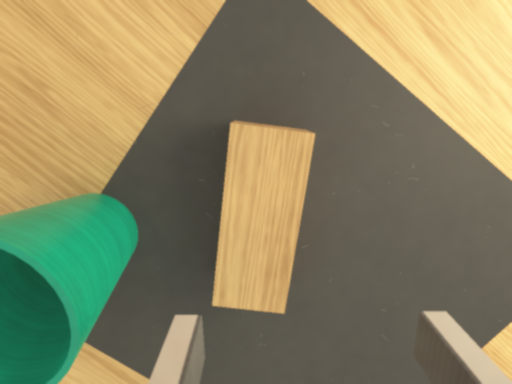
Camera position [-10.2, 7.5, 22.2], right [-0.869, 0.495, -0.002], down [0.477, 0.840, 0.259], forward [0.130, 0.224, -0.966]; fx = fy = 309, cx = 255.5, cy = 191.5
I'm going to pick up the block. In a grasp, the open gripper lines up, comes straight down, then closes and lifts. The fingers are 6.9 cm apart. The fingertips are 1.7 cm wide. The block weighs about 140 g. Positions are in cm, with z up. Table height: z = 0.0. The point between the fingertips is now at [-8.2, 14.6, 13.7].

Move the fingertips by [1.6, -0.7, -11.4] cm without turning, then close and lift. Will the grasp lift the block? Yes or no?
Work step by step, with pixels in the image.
Open fingertips: [205, 220] and [306, 218]
Their height above the table: 2.3 cm
Way in: clear.
The fingers overlap it by 1.4 cm from their tips.
Width at the pads: 5.2 cm
Once gripped, the pads press on it about 5° from head-on.
Weight: about 140 g
Center of mass: [259, 216], 0.1 cm horizontally from the middle of where it's gripped
The pads can hold that.
Answer: Yes
